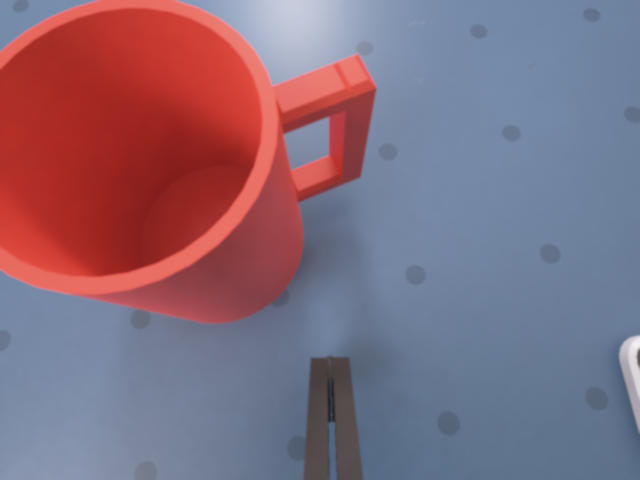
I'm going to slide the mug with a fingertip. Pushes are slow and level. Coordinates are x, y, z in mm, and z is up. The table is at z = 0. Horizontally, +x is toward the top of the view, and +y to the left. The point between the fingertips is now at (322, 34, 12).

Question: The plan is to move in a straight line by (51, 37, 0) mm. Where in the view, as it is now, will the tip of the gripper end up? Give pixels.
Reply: (241, 246)

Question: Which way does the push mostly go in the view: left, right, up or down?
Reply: up

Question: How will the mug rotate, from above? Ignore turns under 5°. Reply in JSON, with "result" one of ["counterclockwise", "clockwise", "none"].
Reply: {"result": "none"}

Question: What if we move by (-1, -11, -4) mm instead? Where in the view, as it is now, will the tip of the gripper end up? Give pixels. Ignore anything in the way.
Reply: (359, 378)
